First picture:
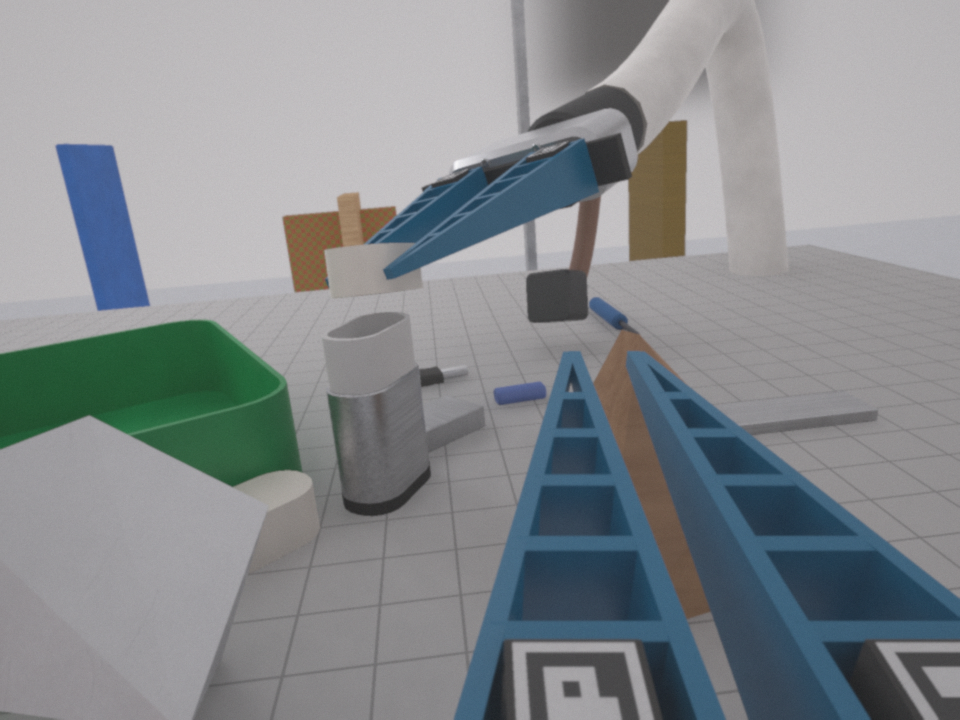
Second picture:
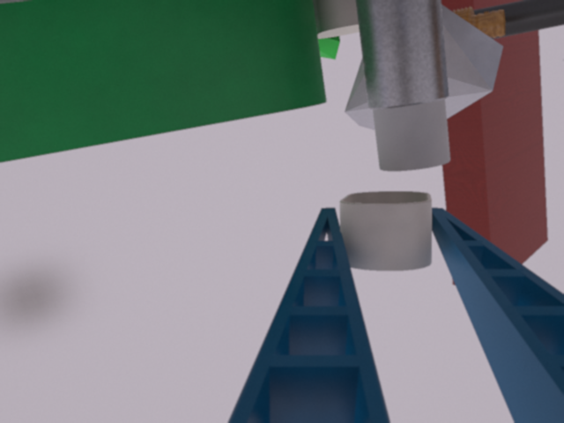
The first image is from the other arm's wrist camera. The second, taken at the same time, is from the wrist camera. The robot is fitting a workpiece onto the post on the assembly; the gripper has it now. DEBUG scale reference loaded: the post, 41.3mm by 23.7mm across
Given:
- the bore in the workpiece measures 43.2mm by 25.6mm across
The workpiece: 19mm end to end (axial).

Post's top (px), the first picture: (367, 325)
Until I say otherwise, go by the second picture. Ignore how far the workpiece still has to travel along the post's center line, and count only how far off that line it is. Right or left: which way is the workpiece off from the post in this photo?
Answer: It's off to the left.
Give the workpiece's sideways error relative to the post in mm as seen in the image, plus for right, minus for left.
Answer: -11 mm
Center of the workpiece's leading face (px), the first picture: (378, 293)
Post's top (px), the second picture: (414, 159)
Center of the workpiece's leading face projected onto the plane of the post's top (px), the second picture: (384, 175)
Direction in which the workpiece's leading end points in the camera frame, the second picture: [-0.03, -0.99, -0.12]
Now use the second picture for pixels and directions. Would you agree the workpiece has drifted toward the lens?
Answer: Yes
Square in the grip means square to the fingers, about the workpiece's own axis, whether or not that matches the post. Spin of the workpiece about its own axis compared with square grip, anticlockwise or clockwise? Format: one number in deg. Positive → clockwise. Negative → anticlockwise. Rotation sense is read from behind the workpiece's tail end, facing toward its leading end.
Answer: -14.0
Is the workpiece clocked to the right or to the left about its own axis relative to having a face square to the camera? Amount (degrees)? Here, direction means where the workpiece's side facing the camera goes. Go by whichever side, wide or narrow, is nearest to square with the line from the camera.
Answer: Left, 3.1°
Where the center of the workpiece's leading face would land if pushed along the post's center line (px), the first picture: (380, 309)
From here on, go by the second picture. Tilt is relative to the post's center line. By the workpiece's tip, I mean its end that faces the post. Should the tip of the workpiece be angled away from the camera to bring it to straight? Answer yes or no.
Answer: no
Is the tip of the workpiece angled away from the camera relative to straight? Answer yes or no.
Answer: yes
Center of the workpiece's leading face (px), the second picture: (386, 196)
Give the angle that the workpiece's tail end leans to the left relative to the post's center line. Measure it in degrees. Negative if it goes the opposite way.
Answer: 5.8
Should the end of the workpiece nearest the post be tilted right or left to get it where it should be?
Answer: left
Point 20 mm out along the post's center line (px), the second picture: (420, 212)
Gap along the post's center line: 7 mm
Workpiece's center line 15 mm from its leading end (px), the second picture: (386, 242)
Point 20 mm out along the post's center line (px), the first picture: (360, 273)
